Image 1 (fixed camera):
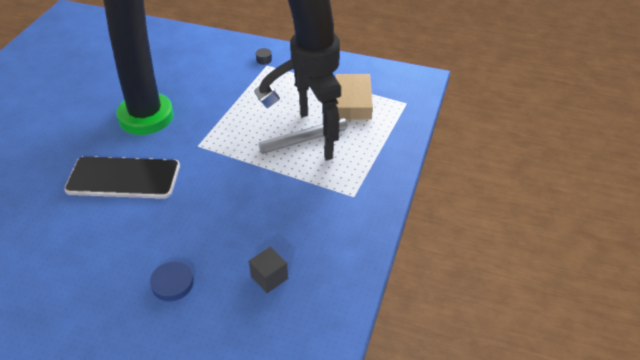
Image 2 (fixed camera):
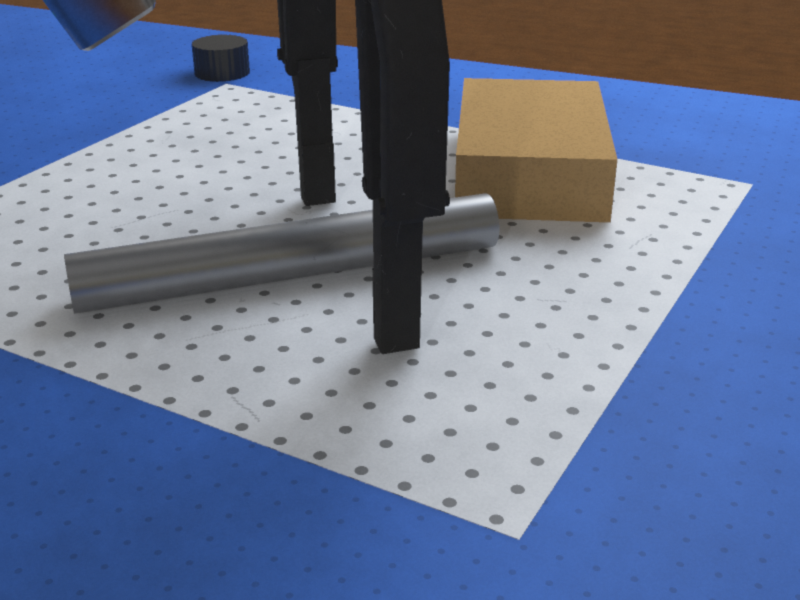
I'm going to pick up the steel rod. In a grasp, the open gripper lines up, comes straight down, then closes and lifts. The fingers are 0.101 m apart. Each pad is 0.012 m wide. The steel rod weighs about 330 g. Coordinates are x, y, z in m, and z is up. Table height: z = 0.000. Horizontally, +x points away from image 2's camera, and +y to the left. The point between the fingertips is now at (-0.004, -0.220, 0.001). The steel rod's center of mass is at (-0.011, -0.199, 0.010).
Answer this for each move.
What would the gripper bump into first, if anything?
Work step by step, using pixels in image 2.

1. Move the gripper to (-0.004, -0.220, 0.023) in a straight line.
Path of the gripper's tip: (352, 262) to (350, 205)
Height above the table: 0.001 m to 0.023 m
Nothing is in the way.
Answer: Nothing
